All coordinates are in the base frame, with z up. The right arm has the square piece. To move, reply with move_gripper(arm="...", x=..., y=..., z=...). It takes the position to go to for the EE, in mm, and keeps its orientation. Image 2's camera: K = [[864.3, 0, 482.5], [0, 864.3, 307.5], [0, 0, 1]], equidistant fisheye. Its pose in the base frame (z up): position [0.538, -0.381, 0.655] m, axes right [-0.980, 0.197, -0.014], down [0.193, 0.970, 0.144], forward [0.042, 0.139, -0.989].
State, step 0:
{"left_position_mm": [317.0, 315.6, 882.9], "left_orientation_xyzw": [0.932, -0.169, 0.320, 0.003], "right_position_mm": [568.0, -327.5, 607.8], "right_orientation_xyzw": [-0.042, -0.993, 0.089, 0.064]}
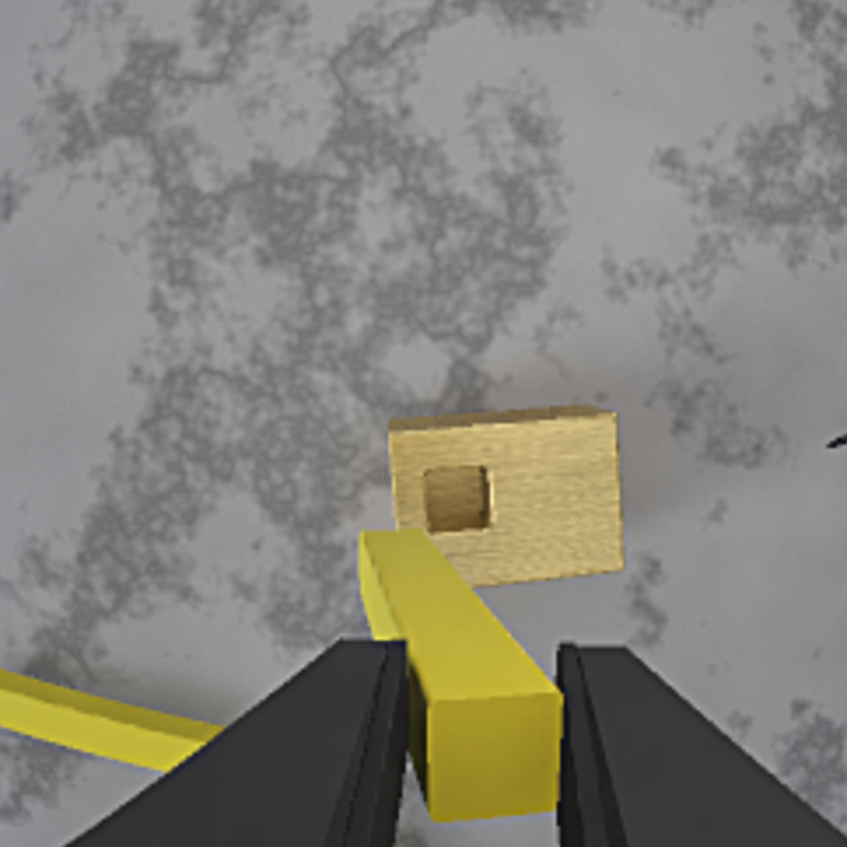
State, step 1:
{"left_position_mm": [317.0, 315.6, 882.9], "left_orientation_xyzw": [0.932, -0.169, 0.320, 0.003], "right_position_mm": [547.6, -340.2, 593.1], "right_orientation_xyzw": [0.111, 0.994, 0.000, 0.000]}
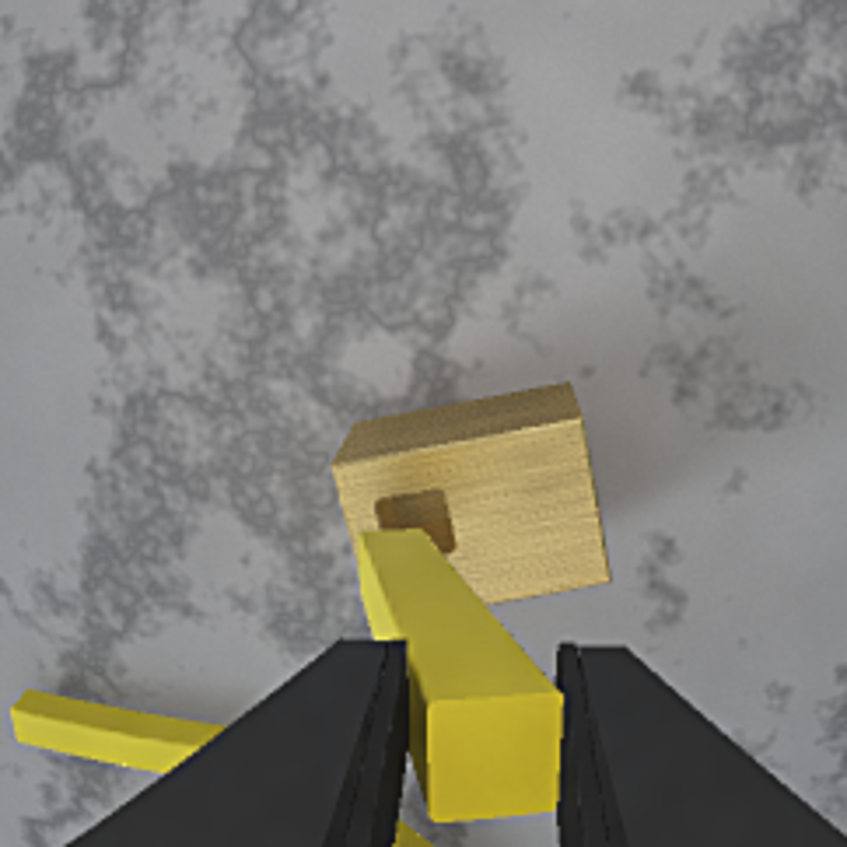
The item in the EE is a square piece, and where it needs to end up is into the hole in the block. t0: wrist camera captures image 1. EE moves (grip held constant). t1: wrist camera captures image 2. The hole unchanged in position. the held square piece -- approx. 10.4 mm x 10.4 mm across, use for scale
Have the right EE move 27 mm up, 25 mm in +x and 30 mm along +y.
move_gripper(arm="right", x=572.6, y=-310.2, z=620.1)

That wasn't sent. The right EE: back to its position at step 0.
move_gripper(arm="right", x=568.0, y=-327.5, z=607.8)

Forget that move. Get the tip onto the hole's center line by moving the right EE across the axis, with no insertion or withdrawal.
move_gripper(arm="right", x=544.6, y=-340.5, z=593.1)
